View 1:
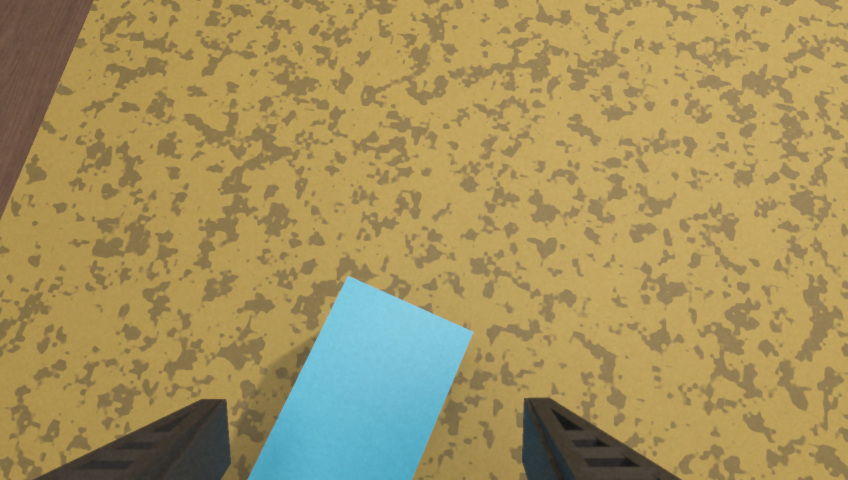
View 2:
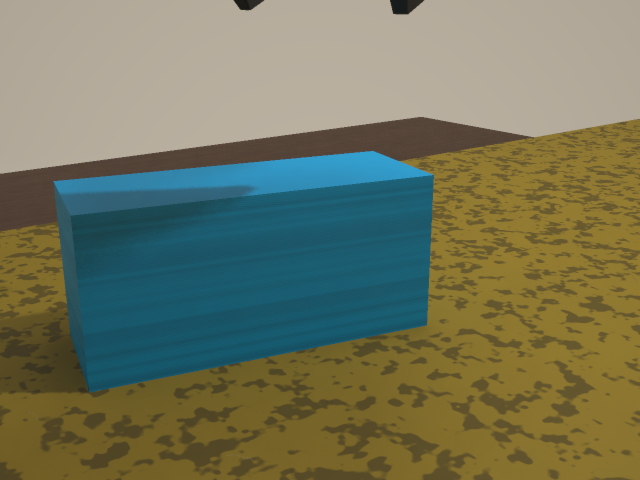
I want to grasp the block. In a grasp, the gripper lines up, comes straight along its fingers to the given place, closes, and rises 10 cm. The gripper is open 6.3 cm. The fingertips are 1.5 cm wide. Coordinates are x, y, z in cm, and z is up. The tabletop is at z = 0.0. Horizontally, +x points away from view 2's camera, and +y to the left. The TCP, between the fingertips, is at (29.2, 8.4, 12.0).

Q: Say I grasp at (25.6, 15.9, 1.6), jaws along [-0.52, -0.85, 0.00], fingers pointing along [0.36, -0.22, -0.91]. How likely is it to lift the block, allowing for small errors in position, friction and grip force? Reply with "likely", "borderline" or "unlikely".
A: unlikely
